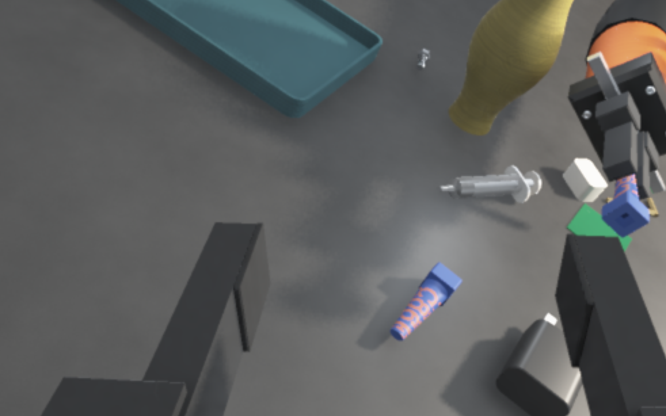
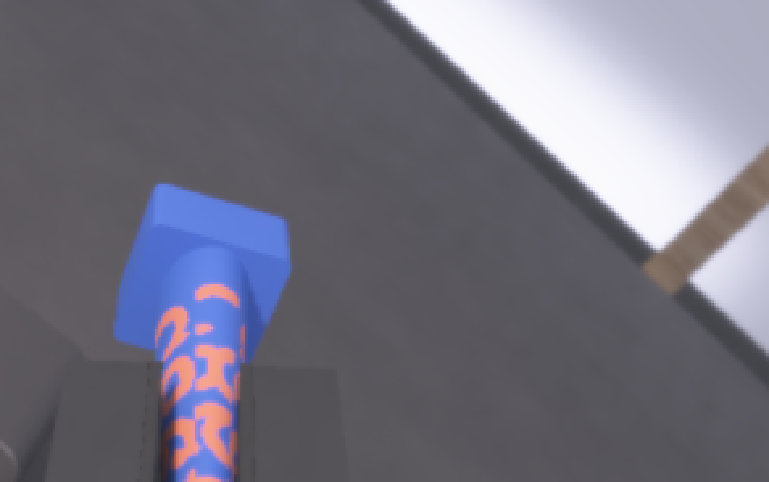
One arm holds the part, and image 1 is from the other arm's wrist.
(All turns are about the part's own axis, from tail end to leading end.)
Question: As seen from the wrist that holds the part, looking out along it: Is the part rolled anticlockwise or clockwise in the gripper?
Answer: clockwise
